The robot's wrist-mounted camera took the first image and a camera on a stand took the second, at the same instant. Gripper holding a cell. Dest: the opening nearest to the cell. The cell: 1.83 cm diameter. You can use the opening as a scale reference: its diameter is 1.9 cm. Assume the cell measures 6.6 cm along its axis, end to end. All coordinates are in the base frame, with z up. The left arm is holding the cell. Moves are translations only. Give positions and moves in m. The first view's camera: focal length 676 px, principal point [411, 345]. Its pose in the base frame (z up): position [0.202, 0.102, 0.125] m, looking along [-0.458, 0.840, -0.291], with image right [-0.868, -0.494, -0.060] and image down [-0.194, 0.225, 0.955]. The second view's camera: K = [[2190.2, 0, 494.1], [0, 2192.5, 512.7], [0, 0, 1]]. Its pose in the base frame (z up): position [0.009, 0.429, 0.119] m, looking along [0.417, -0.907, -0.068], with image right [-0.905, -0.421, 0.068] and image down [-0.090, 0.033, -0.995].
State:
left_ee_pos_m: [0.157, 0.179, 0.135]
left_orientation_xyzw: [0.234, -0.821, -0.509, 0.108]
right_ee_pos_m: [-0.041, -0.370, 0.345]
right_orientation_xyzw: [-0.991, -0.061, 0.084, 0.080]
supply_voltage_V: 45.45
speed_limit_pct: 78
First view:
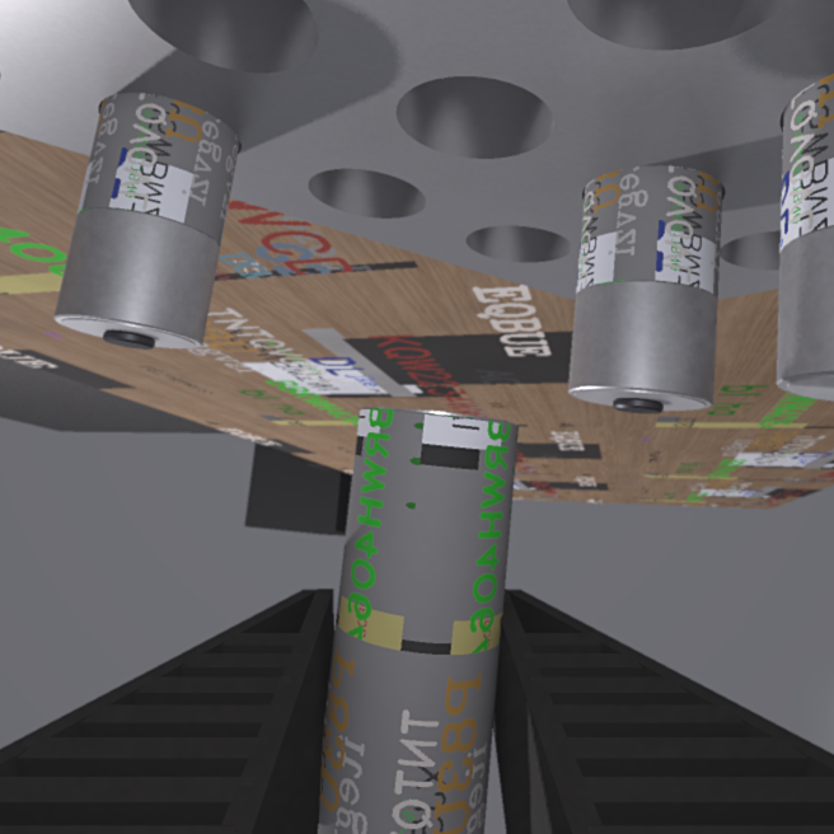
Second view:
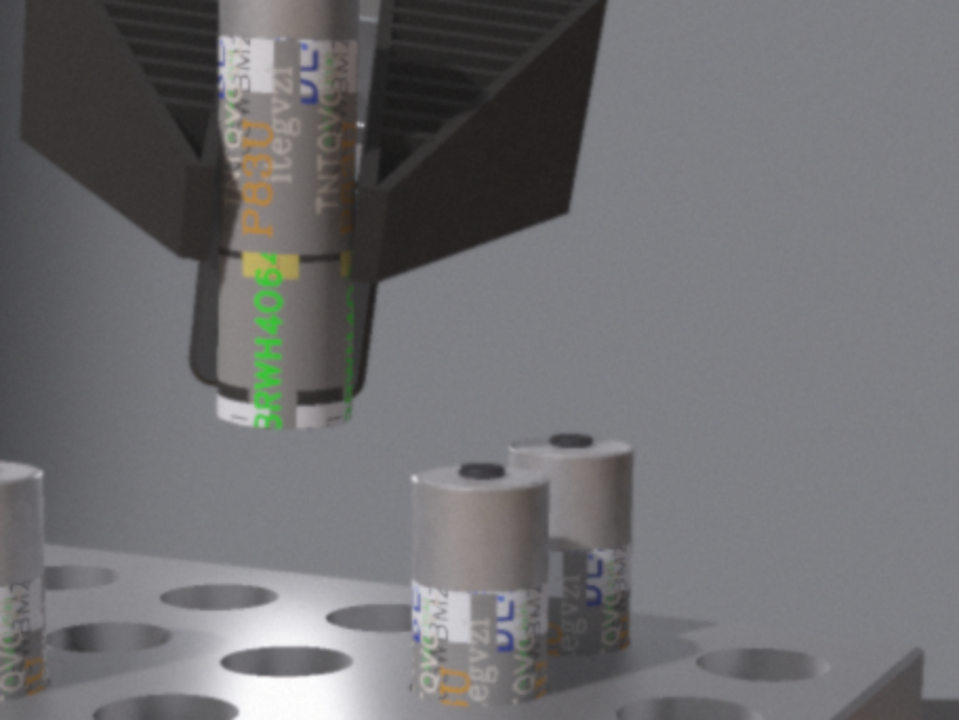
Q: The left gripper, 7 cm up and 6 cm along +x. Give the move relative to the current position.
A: [0.060, 0.000, 0.070]

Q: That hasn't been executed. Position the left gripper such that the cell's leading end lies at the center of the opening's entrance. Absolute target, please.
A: [0.158, 0.172, 0.100]
